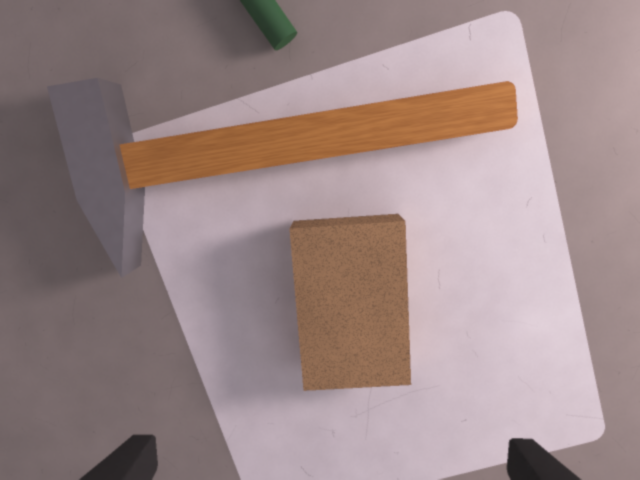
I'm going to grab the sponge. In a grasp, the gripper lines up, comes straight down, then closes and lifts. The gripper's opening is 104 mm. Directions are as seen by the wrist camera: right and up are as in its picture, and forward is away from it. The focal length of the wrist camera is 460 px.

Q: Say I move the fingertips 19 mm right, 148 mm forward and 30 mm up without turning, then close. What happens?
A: It's held firmly, and lifts cleanly.
